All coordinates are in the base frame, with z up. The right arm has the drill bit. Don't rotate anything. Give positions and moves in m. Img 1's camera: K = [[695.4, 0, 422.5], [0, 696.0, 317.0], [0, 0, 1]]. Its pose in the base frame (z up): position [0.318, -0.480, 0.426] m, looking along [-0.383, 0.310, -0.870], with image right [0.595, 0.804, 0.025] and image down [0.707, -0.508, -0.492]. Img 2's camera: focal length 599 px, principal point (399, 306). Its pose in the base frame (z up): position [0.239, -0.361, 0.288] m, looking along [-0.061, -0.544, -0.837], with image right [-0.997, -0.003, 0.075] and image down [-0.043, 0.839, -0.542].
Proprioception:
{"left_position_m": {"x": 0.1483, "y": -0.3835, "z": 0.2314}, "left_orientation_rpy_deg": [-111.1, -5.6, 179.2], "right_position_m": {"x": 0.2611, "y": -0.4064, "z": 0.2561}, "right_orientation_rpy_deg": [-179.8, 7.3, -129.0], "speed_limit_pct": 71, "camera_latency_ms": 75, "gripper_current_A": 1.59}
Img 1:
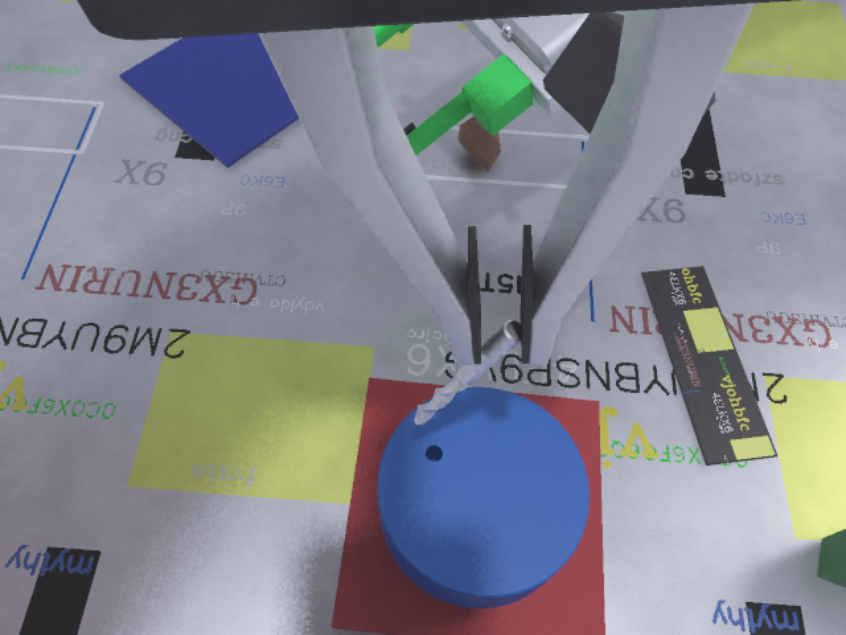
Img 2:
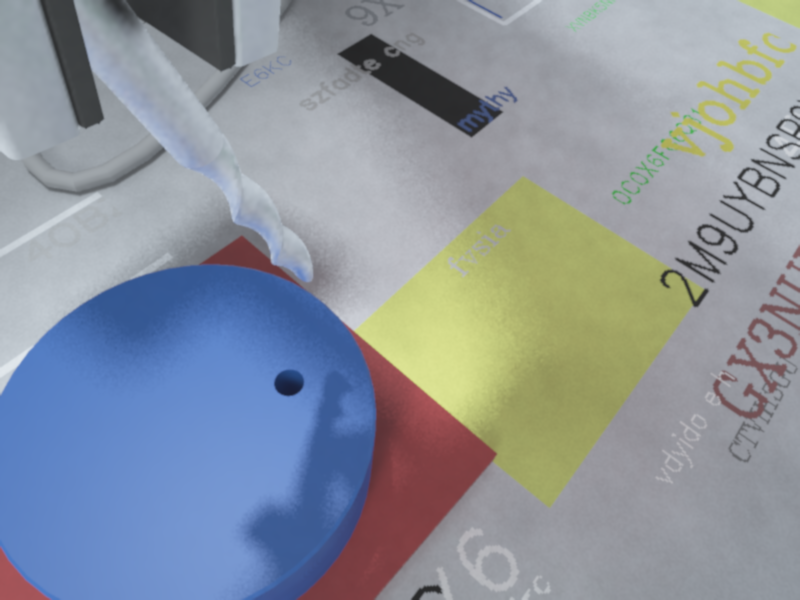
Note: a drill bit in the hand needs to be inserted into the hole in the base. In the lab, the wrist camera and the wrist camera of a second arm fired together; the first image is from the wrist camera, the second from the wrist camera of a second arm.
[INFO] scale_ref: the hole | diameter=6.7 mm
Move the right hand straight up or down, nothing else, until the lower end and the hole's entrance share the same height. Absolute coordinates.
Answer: {"x": 0.2611, "y": -0.4064, "z": 0.2196}
